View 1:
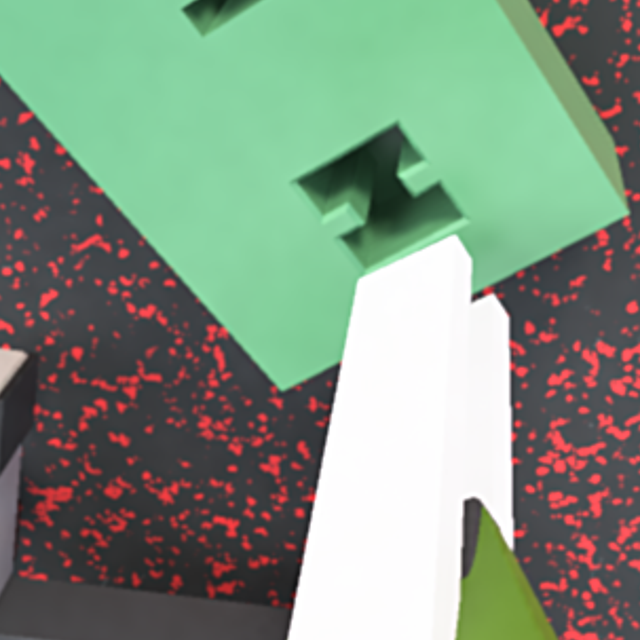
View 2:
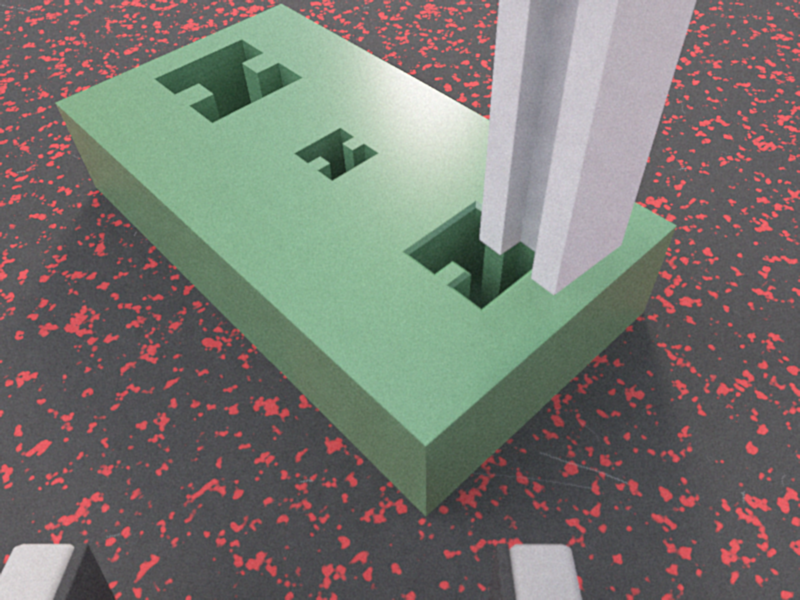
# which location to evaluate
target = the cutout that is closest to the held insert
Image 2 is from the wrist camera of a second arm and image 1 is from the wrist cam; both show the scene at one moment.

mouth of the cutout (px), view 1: [380, 202]
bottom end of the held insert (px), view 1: [434, 298]
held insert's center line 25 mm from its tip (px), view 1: [427, 386]
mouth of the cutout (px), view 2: [478, 252]
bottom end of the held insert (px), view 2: [549, 242]
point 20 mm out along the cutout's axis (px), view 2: [484, 182]
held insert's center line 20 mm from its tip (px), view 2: [565, 160]
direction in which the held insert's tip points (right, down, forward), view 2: [0.03, 0.64, 0.76]
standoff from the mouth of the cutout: 13.0 mm
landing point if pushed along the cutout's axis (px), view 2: [541, 285]
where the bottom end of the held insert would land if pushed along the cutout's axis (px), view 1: [437, 260]

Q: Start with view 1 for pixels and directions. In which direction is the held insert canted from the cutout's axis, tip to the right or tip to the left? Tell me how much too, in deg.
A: 0.0°

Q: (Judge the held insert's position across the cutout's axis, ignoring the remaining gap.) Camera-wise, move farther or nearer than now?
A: Nearer

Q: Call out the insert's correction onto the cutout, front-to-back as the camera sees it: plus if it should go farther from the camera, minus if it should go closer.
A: -10.9 mm

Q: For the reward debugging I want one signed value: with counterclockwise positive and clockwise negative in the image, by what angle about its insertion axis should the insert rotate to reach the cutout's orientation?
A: 3.0°

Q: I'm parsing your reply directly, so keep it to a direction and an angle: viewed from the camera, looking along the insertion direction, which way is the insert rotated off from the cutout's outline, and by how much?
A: clockwise 3.0°

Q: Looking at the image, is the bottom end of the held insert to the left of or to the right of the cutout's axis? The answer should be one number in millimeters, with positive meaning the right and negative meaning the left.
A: 11.9

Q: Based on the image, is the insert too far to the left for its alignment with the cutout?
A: No
